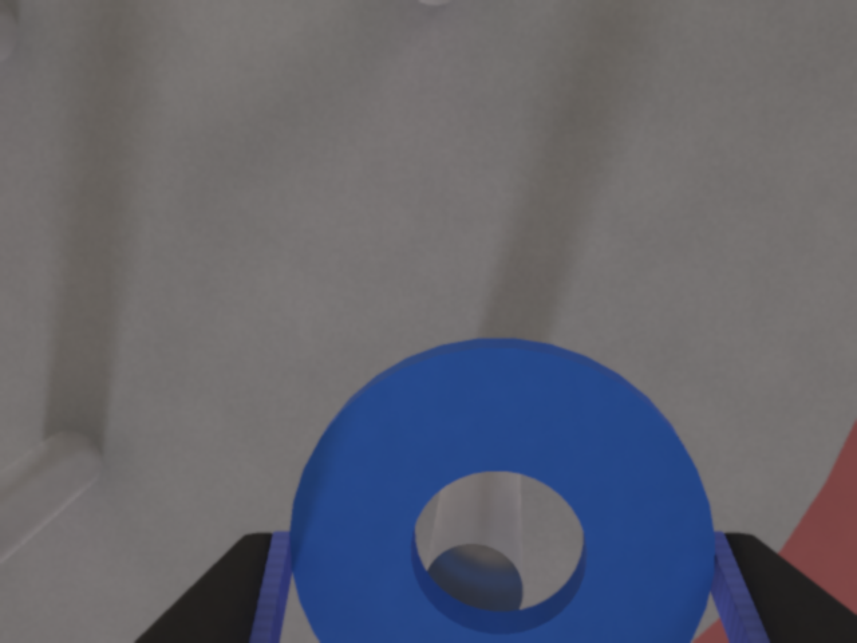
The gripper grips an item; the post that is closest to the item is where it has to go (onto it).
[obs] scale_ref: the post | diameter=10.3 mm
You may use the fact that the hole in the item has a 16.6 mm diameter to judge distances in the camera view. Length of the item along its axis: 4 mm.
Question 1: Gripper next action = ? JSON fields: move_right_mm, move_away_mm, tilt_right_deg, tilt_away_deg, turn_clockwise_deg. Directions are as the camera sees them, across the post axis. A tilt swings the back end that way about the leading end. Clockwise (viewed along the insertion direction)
{"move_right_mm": -2.3, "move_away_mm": 7.4, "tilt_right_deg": 0, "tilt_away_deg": 0, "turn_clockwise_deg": 0}
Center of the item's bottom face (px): [498, 534]
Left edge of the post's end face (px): [423, 586]
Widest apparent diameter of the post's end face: 100 px
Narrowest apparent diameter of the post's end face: 91 px
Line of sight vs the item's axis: 25°
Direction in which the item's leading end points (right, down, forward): [0.09, -0.21, 0.97]
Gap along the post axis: 2 mm
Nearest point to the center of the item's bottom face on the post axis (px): [472, 601]
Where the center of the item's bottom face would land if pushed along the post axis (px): [499, 525]
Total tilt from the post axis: 0°
